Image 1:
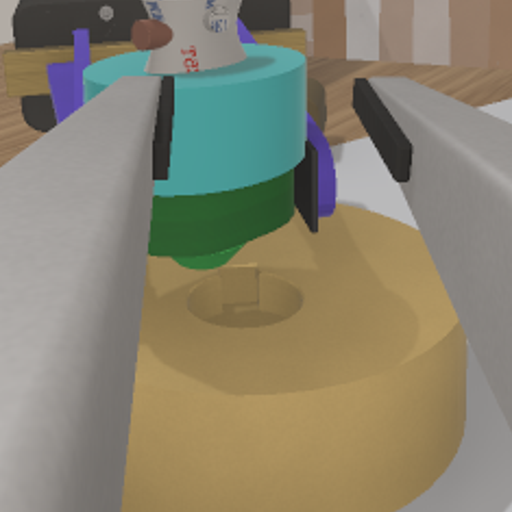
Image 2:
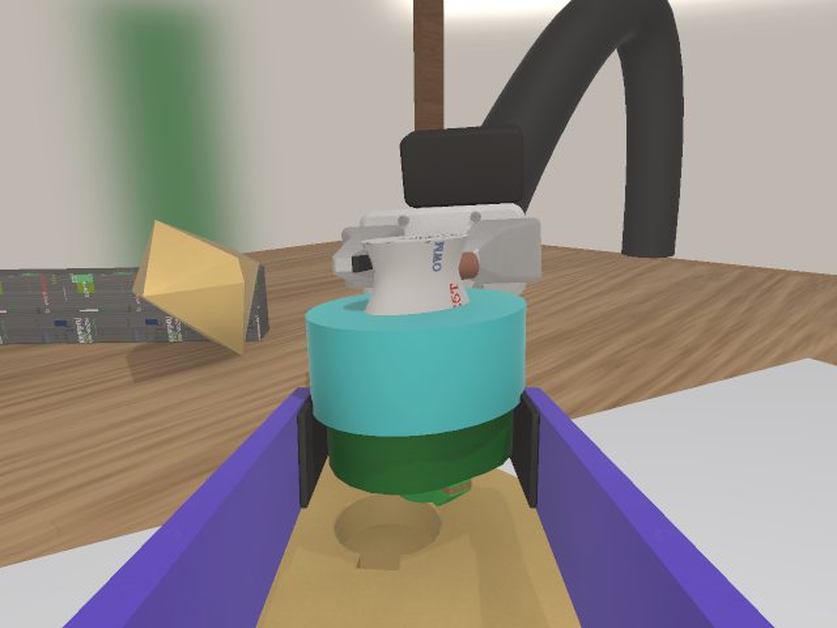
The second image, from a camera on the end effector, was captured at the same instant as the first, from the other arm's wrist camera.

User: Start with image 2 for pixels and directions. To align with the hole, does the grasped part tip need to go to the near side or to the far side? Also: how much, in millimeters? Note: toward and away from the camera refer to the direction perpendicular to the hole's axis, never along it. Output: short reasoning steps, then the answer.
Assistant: Image 2: lower end at (423, 488), hole at (388, 521)
Image 1: lower end at (202, 256), hole at (244, 297)
Let g be the gap along the axis, d the offset away from image 2's camera, and s the offset to the right in image 2
s ≈ 8.7 mm
In image 2 it looks 6.9 mm out along the axis: 0.82 g + 0.57 d - 0.02 s = 6.9
In image 1 it looks 9.0 mm out along the axis: 0.89 g - 0.45 d - 0.1 s = 9.0
Solving: g = 10.1 mm, d = -2.1 mm
Answer: far side, 2.1 mm
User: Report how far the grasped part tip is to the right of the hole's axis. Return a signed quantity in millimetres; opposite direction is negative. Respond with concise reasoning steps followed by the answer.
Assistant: Lower end at (423, 488), hole at (388, 521)
Gap along the axis ≈ 10.1 mm
Pushed straight in, it lands at (424, 525)
Its miss has a component of 35.9 px right
Scale that way ≈ 4.11 px/mm
Offset = 35.9 / 4.11 = 8.7 mm
Answer: 8.7
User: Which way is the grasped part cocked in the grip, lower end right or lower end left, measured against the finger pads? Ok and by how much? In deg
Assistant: right, 1°
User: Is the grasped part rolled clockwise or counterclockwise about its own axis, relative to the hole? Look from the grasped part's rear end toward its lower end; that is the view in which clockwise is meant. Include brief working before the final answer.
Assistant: Across its lower end, its midline runs from (400, 496) to (445, 480)
Matched to the hole, that would run from (397, 487) to (450, 489)
So it's rolled about 37° counterclockwise
Answer: counterclockwise
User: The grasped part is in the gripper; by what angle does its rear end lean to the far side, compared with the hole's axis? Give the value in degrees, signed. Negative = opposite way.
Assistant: 2
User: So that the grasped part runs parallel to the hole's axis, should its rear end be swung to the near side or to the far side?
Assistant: near side
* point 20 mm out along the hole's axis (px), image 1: (241, 213)
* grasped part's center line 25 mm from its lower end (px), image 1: (199, 149)
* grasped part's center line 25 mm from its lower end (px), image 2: (421, 388)
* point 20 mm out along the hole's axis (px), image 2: (385, 447)
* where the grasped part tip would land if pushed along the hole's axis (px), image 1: (204, 298)
